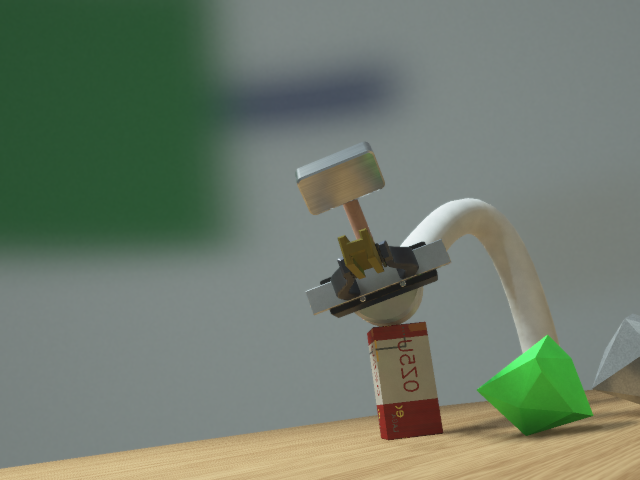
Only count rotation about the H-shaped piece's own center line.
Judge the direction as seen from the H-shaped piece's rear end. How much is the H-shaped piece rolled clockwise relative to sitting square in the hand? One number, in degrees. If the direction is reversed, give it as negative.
-4
